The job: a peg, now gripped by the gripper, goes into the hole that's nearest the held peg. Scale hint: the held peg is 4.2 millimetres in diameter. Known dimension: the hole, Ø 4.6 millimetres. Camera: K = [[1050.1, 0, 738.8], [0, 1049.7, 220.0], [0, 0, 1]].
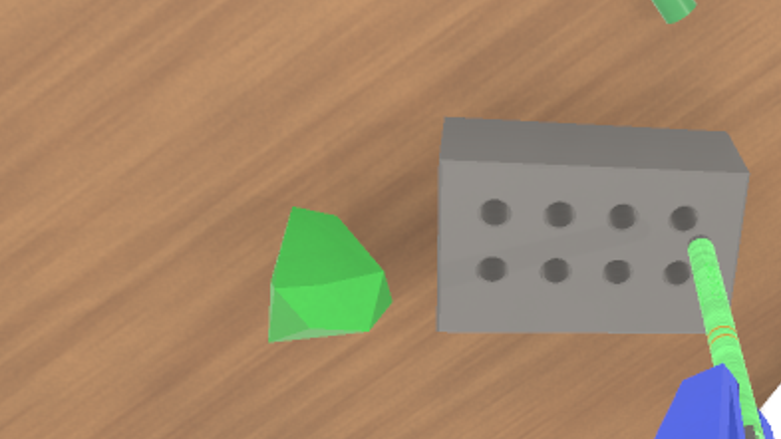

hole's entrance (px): [684, 219]
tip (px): [699, 245]
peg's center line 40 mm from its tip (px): [740, 410]
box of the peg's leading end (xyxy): [687, 234, 712, 256]
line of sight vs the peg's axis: 33°
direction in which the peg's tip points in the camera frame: [-0.16, -0.51, 0.85]
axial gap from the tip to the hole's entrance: 9.4 mm
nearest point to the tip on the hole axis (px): [693, 244]
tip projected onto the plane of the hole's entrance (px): [690, 220]
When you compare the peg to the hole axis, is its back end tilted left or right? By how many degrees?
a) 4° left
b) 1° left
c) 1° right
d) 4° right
a
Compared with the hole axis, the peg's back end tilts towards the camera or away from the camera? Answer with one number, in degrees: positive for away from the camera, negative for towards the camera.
+4
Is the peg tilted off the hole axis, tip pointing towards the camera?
yes
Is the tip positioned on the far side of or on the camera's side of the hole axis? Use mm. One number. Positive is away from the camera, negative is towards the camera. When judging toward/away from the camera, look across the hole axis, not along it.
+0.6
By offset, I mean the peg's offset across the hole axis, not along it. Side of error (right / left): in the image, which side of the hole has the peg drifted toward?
Right
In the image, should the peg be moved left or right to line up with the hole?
Left
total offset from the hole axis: 1.1 mm
